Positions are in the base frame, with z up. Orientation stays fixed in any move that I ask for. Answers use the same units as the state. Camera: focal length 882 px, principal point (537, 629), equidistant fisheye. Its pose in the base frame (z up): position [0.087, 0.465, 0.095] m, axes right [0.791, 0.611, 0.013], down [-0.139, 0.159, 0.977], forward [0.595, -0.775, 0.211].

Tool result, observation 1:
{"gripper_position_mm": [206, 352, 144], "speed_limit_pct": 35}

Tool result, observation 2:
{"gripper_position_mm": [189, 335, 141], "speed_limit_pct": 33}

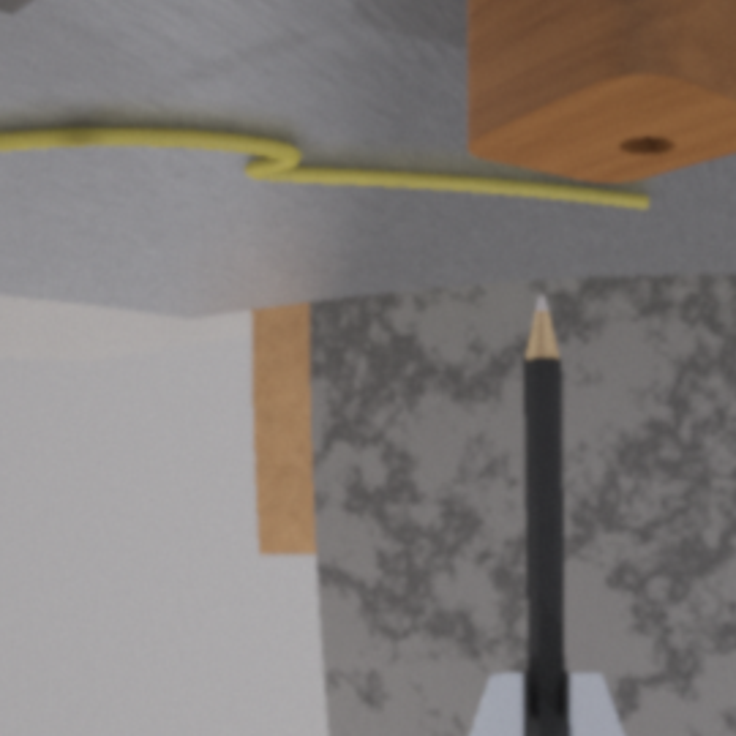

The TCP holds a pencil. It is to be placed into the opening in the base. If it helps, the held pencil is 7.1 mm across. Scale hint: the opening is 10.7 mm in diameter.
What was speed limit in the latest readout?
33%
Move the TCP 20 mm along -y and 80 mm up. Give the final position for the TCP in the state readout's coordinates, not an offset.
[189, 315, 221]
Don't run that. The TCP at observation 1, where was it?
[206, 352, 144]
